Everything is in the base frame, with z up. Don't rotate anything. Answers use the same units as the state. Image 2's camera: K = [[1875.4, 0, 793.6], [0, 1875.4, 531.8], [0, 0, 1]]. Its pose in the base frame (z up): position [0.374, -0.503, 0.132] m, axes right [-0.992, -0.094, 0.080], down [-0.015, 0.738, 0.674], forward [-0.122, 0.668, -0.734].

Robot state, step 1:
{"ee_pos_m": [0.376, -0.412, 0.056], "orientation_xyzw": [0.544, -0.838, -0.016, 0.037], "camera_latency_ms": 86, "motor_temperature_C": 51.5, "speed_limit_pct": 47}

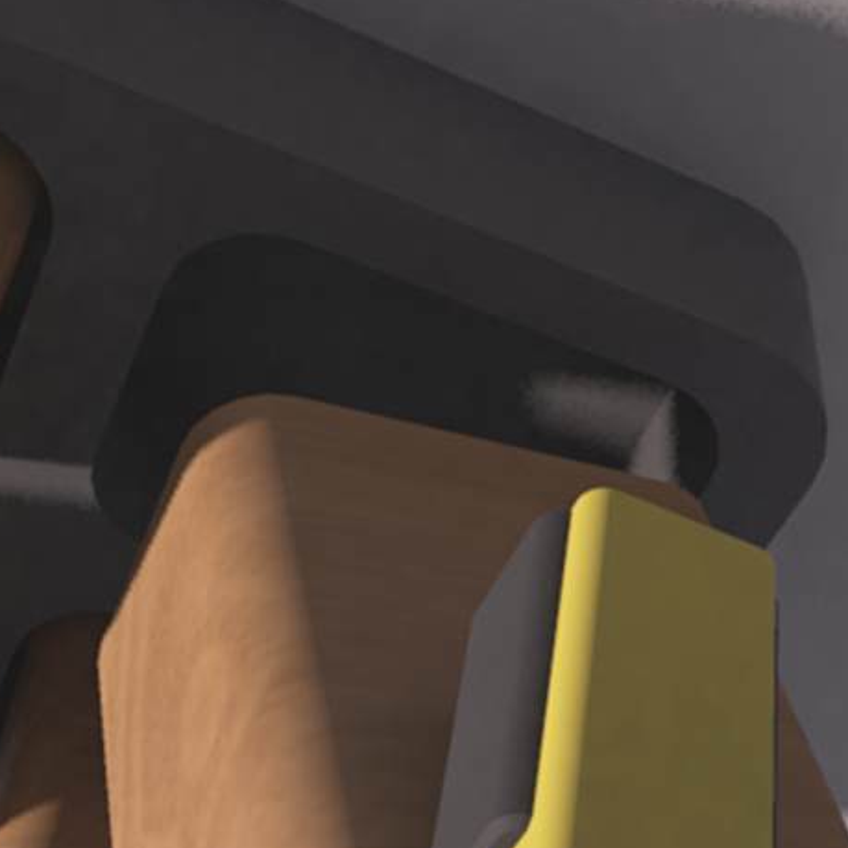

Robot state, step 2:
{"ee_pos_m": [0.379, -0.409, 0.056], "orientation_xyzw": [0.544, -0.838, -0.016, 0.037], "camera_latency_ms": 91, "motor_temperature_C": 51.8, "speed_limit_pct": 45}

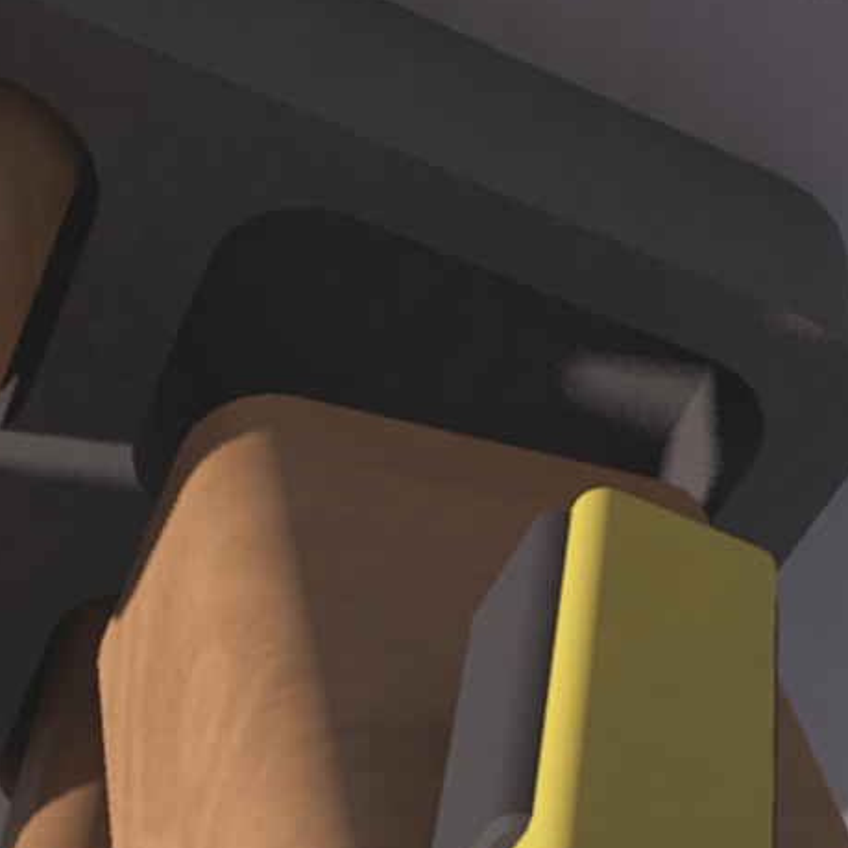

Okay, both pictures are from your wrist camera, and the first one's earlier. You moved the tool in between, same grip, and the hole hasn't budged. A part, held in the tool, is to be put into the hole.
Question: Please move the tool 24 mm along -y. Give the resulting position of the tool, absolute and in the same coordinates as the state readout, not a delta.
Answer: [0.379, -0.433, 0.056]
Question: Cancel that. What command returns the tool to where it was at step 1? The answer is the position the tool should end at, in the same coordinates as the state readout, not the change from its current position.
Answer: [0.376, -0.412, 0.056]
